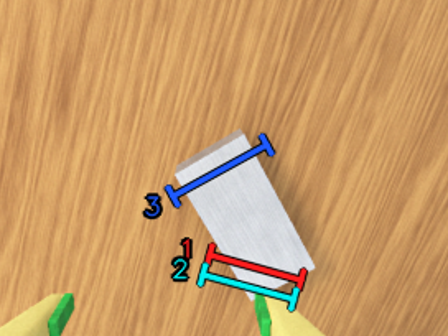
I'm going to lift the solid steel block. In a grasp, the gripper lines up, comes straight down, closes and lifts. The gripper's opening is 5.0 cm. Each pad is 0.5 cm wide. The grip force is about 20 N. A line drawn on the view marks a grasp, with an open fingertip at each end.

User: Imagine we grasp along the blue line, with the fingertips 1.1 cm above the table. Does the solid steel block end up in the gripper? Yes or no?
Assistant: Yes
